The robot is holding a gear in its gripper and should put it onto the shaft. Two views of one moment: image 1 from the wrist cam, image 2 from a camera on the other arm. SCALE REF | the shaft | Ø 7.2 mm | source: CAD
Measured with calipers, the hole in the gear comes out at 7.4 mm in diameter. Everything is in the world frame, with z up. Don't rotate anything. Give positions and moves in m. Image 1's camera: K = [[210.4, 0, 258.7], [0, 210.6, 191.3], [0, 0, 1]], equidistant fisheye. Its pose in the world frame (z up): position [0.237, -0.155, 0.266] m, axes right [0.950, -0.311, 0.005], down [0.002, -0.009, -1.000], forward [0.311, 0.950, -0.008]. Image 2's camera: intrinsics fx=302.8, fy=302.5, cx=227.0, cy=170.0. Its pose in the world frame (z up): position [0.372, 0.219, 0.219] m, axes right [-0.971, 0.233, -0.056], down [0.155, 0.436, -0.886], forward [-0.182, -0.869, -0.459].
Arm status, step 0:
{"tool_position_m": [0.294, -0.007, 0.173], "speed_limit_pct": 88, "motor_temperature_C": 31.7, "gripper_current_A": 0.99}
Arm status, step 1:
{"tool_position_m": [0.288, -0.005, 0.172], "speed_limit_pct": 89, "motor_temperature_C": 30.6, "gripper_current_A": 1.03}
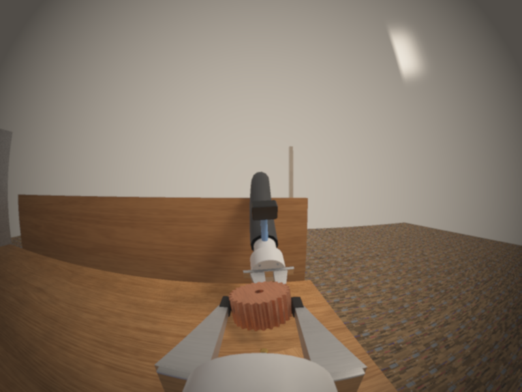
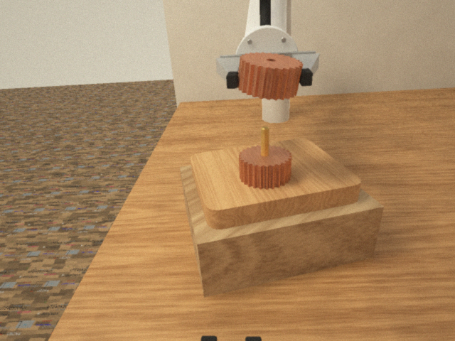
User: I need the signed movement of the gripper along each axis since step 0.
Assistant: [-0.006, 0.002, -0.001]

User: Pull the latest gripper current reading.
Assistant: 1.03 A

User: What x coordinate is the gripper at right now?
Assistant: 0.288 m
